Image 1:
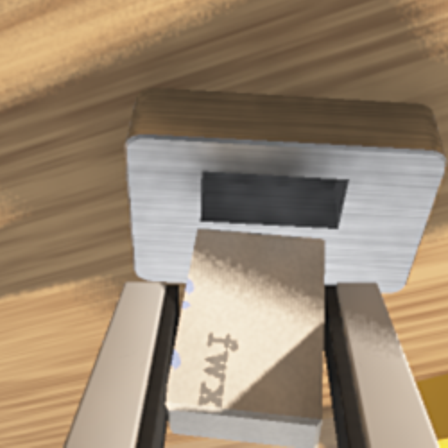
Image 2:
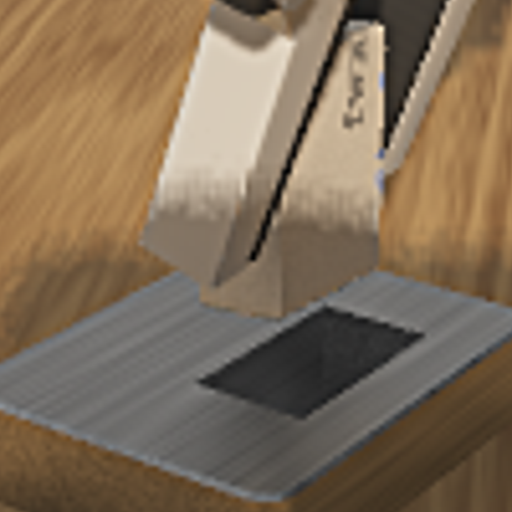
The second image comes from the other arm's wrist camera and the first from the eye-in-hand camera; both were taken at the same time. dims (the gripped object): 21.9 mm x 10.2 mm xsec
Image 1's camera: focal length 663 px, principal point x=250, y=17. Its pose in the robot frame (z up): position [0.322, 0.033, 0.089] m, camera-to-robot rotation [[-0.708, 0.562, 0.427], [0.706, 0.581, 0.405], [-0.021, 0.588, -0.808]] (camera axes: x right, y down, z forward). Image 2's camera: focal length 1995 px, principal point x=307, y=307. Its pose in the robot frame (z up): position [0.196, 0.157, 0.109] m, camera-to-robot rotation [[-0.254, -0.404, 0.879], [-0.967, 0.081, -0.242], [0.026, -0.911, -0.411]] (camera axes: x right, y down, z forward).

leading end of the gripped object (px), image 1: x=261, y=247
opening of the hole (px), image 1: x=272, y=201
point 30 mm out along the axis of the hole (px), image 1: x=273, y=370
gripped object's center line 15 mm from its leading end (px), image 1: x=252, y=332
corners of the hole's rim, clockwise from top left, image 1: x=201, y=171, x=349, y=179, x=338, y=229, x=200, y=221
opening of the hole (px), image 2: x=314, y=358
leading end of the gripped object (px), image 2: x=291, y=289
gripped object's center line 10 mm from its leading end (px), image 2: x=293, y=203
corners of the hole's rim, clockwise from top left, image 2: x=194, y=383, x=324, y=305, x=427, y=335, x=302, y=419
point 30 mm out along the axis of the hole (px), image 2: x=322, y=102
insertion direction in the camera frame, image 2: [-0.03, 0.91, 0.41]
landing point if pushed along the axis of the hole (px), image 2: x=290, y=343
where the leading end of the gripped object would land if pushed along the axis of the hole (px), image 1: x=261, y=216

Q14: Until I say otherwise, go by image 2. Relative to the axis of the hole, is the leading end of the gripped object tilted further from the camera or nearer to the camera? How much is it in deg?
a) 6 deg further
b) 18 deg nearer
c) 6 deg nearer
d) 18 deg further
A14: c

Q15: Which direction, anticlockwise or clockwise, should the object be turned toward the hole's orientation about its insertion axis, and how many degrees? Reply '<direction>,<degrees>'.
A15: clockwise,3

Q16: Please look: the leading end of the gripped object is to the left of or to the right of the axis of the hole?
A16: left

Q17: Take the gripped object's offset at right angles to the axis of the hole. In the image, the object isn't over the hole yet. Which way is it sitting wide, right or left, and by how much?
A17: Left, 3 mm

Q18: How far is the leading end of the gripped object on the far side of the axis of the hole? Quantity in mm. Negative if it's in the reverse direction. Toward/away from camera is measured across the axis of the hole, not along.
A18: +4

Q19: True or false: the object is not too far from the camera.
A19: False

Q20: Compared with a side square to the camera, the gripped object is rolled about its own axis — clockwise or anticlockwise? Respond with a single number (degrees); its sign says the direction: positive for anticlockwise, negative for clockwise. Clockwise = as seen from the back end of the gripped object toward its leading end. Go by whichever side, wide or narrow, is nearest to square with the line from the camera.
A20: -30
